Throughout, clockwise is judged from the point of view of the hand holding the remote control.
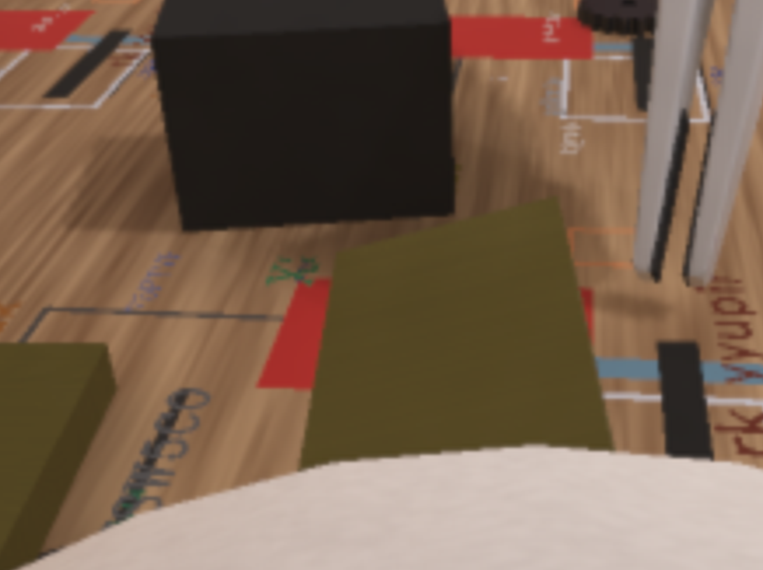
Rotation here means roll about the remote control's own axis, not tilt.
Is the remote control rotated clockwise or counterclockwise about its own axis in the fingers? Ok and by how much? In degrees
16 degrees counterclockwise
